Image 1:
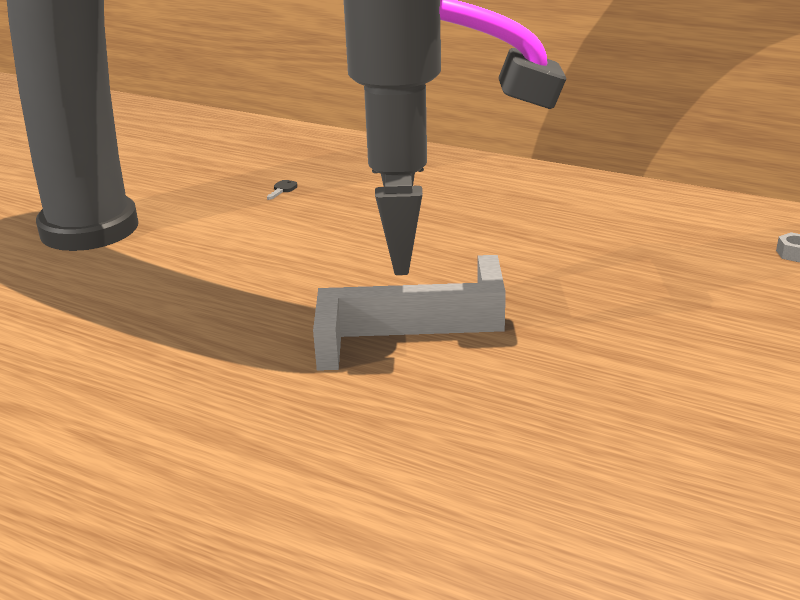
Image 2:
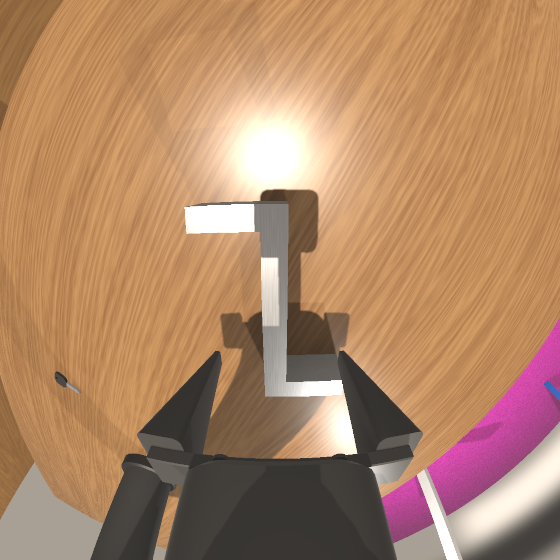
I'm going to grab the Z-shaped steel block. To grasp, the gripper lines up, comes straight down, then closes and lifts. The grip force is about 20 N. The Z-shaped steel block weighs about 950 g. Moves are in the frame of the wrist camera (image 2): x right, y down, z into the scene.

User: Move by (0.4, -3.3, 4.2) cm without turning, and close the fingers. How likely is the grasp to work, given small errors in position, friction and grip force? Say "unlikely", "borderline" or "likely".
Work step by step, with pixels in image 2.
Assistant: Open fingertips: (238, 292) and (331, 292)
Their height above the table: 1.7 cm
Way in: clear.
The fingers overlap it by 1.8 cm from their tips.
Width at the pads: 1.5 cm
Once gripped, the pads press on it head-on.
Weight: about 950 g
Center of mass: (275, 306), 1.0 cm horizontally from the middle of where it's gripped
The pads can hold that.
Answer: likely
